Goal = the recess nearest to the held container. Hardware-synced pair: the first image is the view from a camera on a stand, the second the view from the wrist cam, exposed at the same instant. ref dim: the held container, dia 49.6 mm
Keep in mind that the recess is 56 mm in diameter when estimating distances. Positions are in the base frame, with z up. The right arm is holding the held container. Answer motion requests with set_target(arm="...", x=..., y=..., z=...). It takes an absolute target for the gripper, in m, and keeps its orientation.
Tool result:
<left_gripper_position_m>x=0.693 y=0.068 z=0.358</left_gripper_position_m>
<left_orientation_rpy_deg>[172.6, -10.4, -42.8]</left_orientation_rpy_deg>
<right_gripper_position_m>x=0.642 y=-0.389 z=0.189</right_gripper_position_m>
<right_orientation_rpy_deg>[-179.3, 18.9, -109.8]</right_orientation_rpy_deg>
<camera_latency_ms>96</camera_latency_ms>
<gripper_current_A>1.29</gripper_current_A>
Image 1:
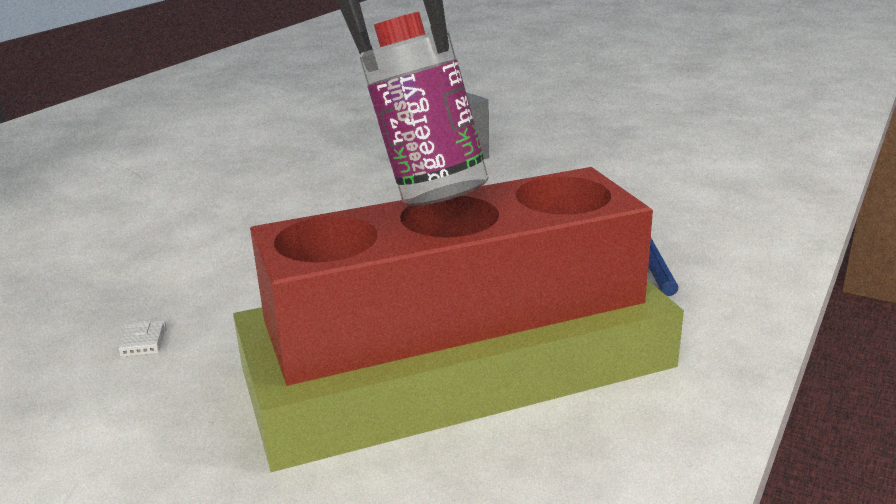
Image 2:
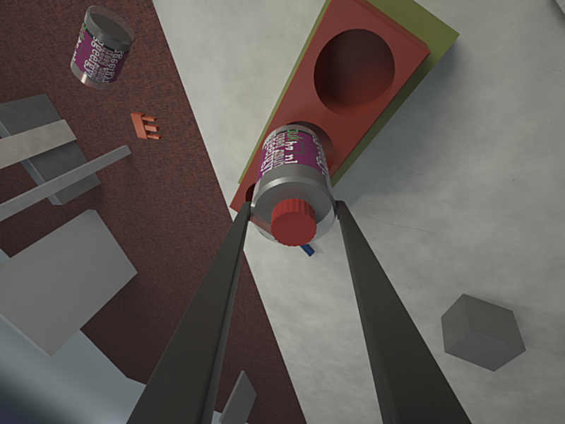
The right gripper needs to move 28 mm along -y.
set_target(arm="right", x=0.642, y=-0.417, z=0.189)
